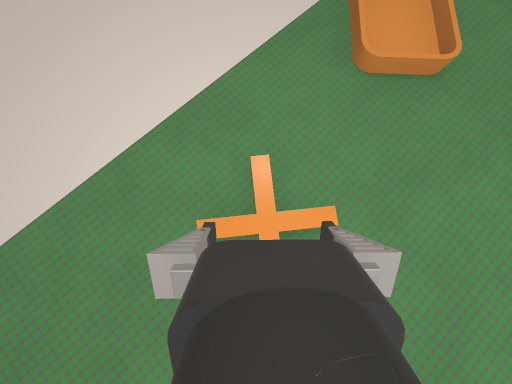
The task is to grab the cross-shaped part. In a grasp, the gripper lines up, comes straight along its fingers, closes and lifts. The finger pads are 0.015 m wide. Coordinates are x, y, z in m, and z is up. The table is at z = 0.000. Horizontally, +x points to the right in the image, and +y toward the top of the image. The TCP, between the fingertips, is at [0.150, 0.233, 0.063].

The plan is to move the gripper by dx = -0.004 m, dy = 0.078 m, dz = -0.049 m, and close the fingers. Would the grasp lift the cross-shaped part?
Yes.
